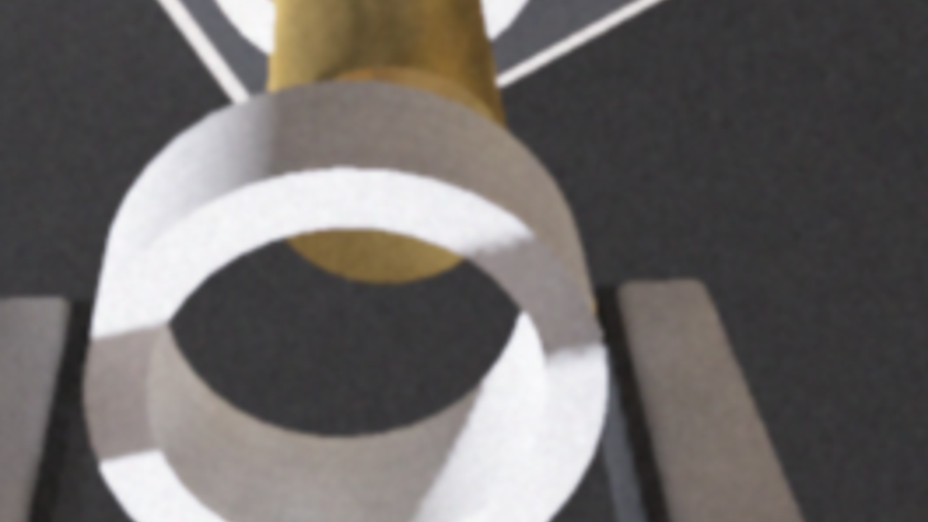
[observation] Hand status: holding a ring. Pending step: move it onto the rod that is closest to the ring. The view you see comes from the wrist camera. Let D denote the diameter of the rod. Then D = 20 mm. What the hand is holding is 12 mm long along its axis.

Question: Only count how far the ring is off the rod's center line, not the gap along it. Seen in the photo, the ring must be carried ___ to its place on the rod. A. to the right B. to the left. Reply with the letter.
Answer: A
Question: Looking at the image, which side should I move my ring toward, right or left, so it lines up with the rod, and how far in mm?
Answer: Right, 3.7 mm
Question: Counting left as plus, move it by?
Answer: -3.7 mm
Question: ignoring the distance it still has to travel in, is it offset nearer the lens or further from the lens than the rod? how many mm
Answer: further from the lens, 4.6 mm
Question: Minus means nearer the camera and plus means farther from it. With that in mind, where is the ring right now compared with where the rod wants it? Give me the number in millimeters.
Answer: +4.6 mm
